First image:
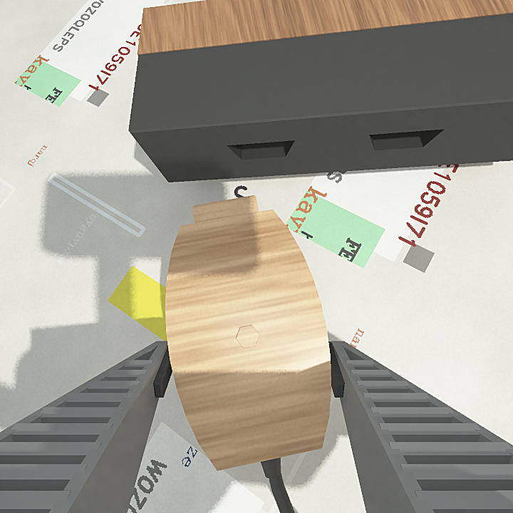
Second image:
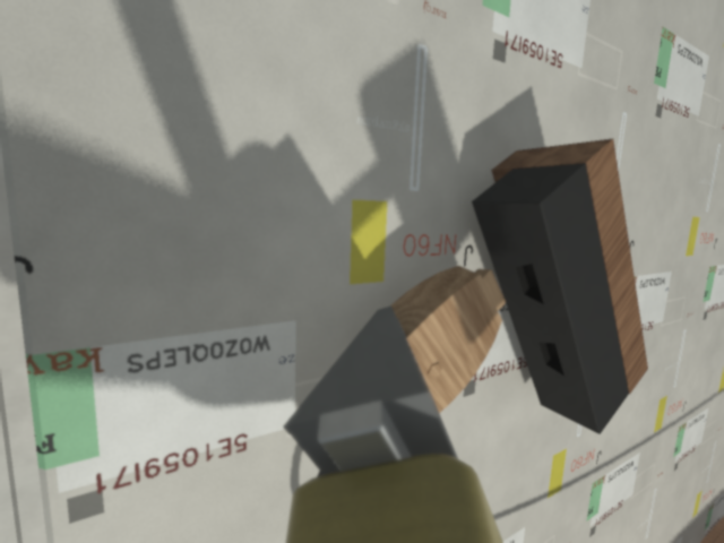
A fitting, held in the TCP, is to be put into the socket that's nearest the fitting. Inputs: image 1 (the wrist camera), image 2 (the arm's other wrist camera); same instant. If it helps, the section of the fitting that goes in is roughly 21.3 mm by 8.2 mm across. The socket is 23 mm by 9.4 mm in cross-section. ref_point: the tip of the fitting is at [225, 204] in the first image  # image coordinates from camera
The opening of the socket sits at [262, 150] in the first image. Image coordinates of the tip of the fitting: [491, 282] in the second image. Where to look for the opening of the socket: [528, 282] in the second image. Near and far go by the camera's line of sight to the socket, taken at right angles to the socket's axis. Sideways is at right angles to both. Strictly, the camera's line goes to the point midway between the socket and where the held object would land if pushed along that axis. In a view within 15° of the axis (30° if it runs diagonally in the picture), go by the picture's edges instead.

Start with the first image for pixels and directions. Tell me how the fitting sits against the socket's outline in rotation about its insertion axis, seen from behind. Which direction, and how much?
Clockwise, 7 degrees
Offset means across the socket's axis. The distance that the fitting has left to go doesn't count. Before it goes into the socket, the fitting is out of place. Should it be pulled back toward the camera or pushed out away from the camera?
Pulled back
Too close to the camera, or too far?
Too far.
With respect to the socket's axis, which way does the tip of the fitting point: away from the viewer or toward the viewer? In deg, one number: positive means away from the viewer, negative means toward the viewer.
-5
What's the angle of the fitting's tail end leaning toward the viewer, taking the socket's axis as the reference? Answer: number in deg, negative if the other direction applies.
-5
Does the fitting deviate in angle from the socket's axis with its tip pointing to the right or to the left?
Left
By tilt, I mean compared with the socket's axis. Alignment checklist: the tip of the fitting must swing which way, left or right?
right
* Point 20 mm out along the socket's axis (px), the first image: [262, 203]
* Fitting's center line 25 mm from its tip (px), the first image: [237, 275]
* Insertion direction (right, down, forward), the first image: [0.00, -0.95, 0.30]
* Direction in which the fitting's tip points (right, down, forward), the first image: [-0.19, -0.96, 0.21]
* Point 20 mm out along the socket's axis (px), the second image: [501, 309]
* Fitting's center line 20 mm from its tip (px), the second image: [459, 316]
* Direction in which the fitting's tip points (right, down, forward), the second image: [0.71, -0.68, 0.18]
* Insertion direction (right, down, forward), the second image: [0.74, -0.57, 0.35]
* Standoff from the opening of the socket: 1.8 cm
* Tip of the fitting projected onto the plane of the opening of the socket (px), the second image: [517, 258]
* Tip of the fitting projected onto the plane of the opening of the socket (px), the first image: [226, 157]
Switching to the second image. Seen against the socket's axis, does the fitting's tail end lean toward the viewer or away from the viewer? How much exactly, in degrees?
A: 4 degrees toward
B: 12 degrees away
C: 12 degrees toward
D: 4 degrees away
B
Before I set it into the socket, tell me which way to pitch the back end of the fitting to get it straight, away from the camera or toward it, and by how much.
Toward the camera by 12°
